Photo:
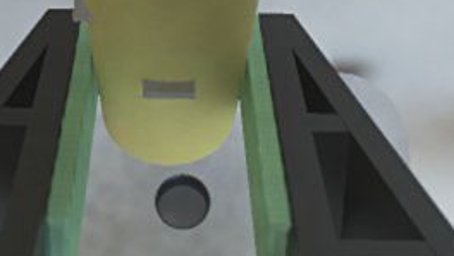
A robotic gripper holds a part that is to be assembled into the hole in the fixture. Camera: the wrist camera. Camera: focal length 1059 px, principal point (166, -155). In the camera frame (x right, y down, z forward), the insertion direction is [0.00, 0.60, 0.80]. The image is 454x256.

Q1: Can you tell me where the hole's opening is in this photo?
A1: (182, 201)
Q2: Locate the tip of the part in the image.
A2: (168, 144)
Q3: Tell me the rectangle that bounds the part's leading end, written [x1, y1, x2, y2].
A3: [149, 125, 186, 162]
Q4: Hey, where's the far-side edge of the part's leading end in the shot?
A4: (168, 125)
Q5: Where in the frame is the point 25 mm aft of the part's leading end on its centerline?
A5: (169, 92)
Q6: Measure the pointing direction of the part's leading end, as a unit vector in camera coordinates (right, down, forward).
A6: [0.00, 0.51, 0.86]
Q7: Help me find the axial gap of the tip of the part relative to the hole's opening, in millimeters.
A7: 20.1
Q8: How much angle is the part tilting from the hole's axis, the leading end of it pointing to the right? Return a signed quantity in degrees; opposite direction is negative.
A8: 0
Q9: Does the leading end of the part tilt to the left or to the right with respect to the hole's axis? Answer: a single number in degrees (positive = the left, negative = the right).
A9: 0
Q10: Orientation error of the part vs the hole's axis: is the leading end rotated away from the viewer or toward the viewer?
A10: away
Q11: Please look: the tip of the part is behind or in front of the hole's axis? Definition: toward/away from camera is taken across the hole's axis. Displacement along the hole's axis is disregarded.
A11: behind
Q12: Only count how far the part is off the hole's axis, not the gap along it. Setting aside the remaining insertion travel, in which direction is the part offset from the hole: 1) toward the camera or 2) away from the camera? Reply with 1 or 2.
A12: 2
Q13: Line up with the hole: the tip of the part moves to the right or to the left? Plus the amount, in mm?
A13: 2.4 mm right
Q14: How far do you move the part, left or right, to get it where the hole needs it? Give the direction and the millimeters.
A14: 2.4 mm right
